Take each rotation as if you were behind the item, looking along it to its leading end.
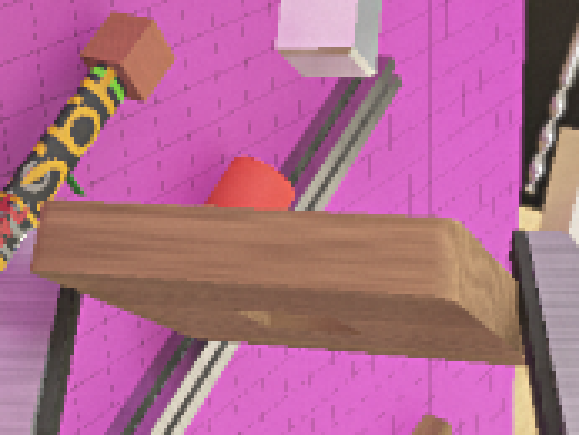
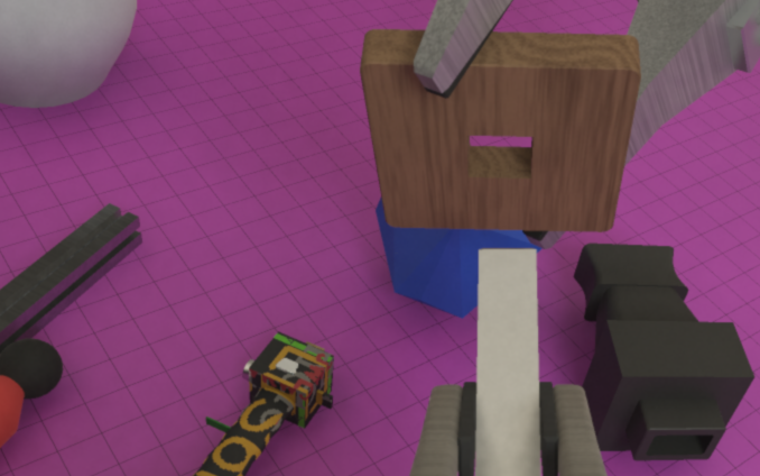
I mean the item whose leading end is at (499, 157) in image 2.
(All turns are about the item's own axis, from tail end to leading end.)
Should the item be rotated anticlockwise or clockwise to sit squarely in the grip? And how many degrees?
Clockwise, 19°

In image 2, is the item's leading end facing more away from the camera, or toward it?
Toward

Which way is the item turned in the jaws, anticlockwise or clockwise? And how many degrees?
Anticlockwise, 19°
